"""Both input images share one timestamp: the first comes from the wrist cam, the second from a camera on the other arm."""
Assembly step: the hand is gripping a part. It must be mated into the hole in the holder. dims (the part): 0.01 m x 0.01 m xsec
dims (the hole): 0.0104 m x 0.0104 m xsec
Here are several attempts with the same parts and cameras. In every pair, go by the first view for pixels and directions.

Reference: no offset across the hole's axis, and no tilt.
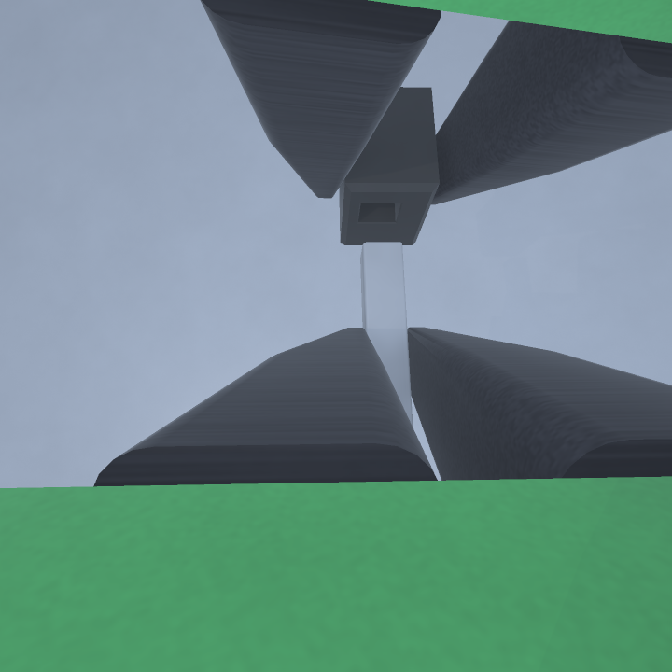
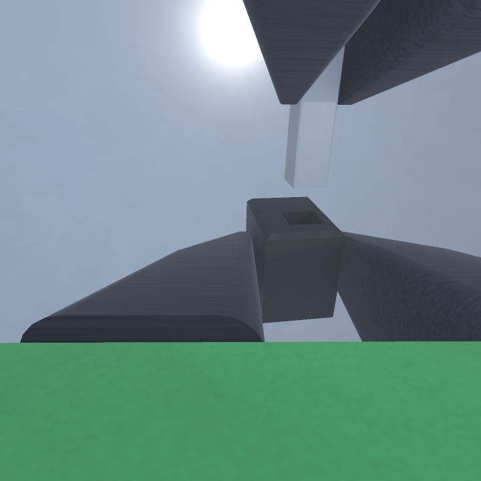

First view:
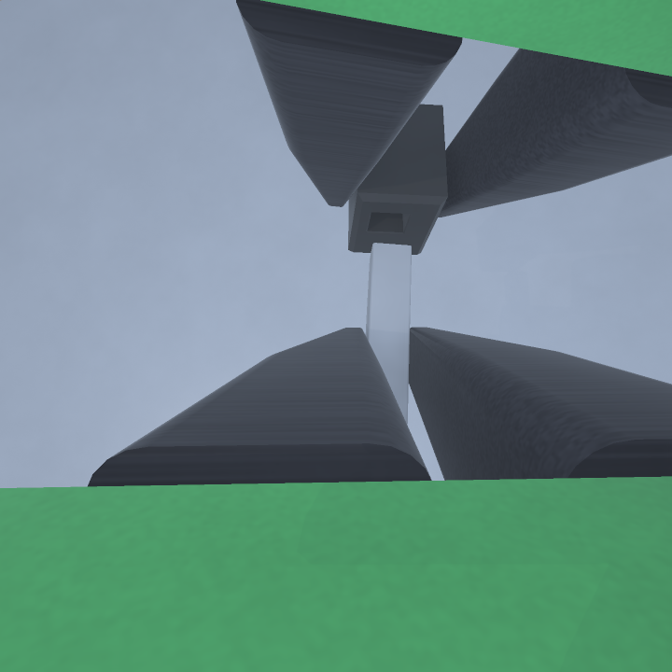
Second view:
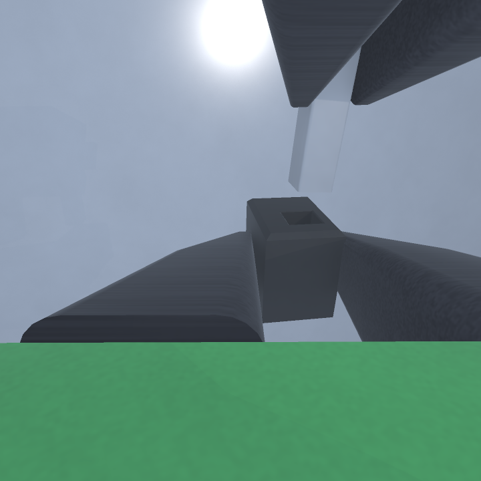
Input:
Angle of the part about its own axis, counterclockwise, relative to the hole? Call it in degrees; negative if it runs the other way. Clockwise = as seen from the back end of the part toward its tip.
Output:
1.3
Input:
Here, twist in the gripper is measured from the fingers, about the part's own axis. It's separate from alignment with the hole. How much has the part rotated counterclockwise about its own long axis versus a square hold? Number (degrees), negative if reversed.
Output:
-0.1
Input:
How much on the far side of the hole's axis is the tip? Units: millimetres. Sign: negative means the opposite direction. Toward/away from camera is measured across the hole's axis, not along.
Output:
-4
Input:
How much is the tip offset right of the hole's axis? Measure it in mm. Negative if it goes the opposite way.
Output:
0
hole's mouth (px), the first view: (388, 223)

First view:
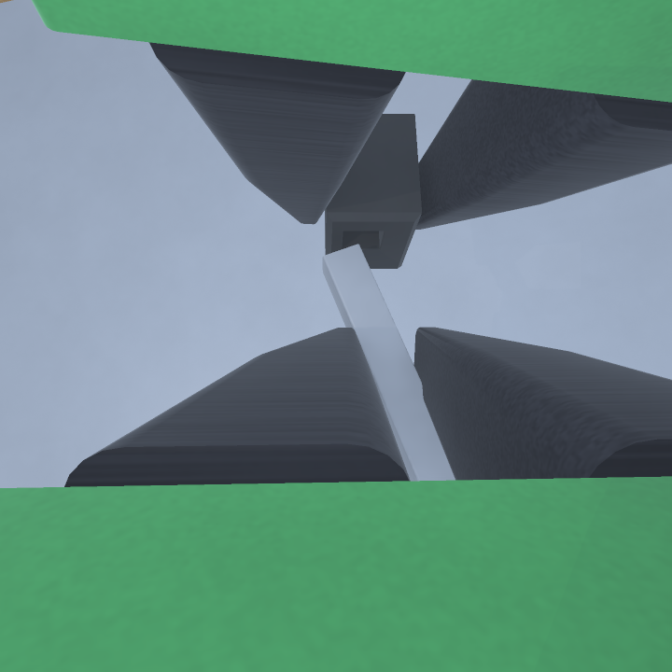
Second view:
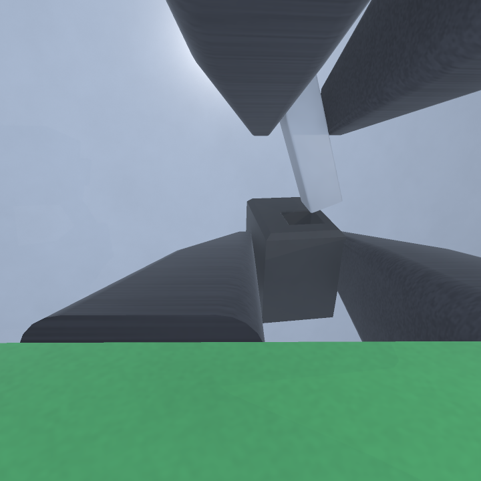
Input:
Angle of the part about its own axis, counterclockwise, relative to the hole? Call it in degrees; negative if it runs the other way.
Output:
0.0
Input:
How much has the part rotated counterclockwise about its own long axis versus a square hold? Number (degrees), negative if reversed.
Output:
0.4
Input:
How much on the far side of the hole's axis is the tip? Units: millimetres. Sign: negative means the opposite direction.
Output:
0
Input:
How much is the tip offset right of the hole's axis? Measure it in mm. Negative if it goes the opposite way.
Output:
-6
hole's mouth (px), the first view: (362, 241)

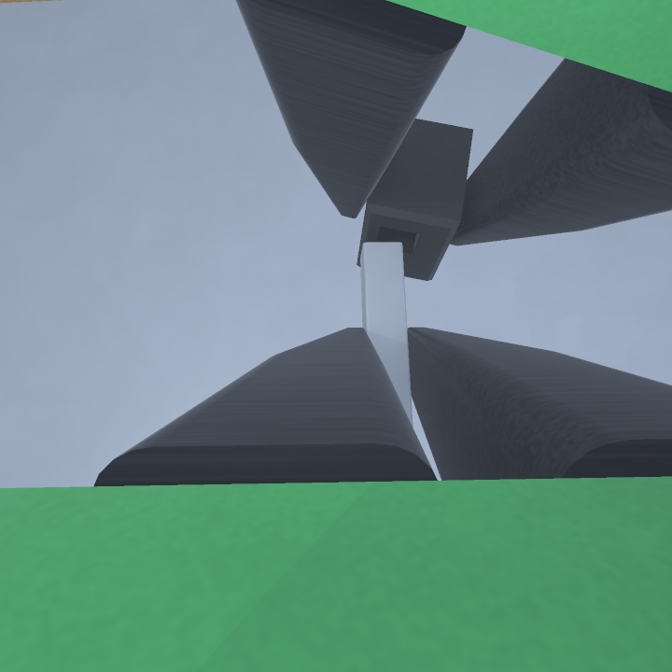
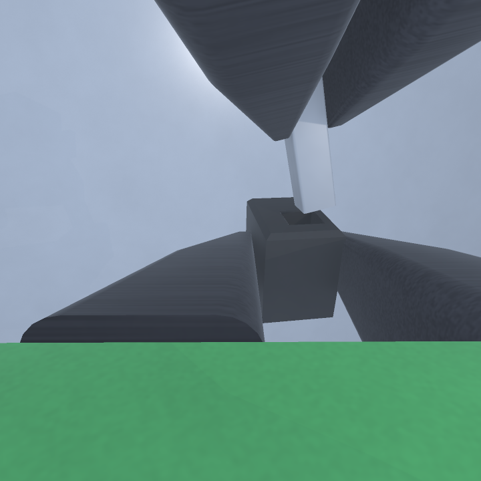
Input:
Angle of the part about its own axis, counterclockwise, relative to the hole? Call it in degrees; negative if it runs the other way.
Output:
0.0
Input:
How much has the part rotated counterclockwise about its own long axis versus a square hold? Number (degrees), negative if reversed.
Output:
0.0
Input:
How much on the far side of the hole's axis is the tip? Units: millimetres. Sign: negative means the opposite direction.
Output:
-1
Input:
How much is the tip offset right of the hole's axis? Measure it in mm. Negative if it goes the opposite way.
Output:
-4
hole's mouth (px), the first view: (396, 241)

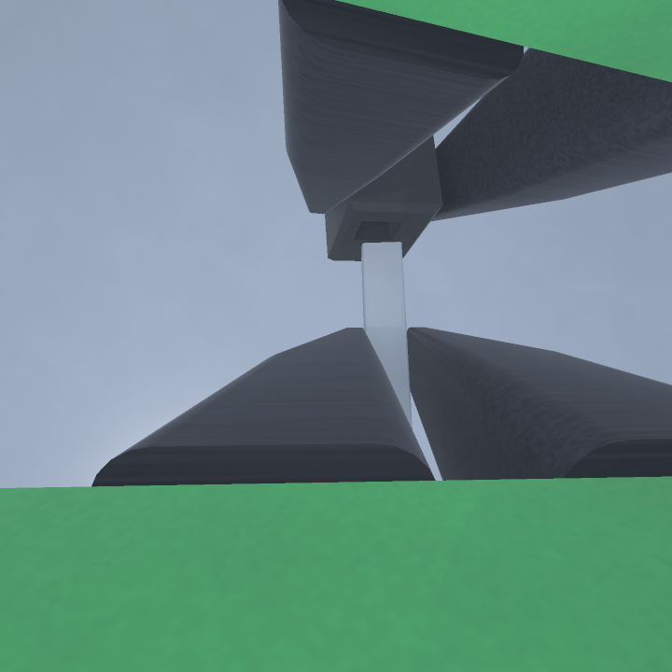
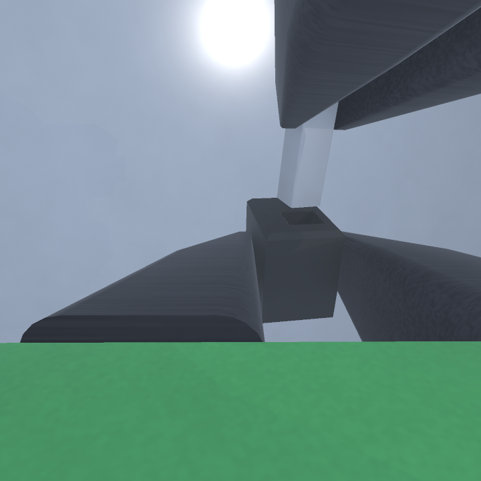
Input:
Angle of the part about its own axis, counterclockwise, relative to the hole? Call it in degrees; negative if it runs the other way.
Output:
12.0
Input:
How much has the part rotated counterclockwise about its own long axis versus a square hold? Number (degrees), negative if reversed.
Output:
3.4
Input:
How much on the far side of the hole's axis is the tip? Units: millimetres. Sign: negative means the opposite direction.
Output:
2
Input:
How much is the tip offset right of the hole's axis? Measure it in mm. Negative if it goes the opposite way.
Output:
1
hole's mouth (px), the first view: (376, 232)

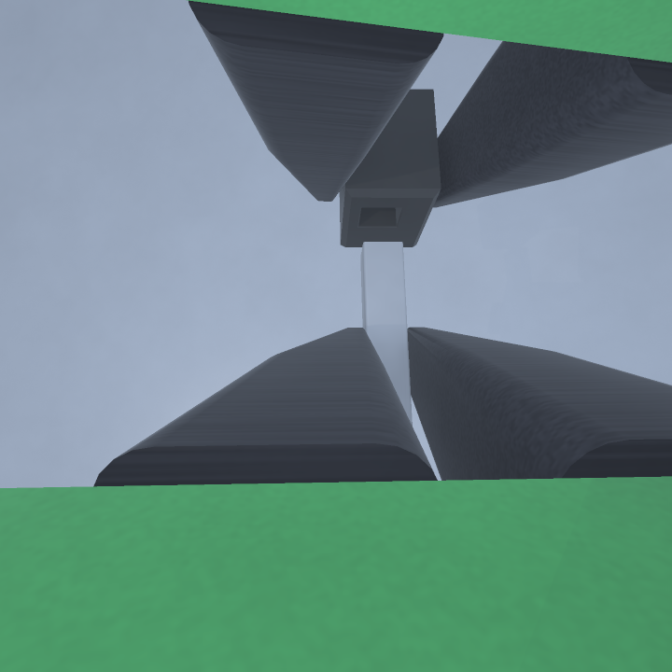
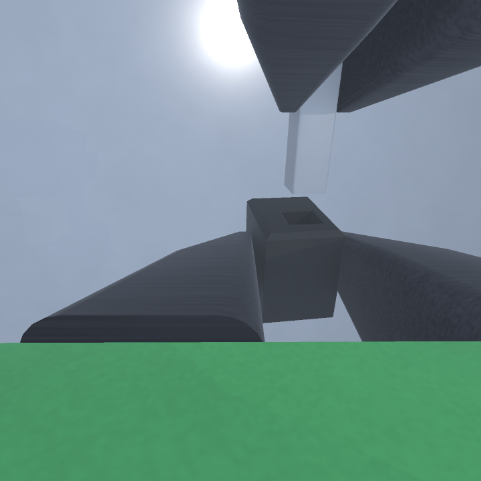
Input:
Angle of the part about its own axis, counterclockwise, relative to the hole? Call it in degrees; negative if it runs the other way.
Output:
0.0
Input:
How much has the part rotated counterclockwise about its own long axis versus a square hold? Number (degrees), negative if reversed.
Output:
0.0
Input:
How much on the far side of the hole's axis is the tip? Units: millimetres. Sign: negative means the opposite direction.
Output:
0
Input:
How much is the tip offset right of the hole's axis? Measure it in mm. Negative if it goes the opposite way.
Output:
0
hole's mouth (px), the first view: (379, 218)
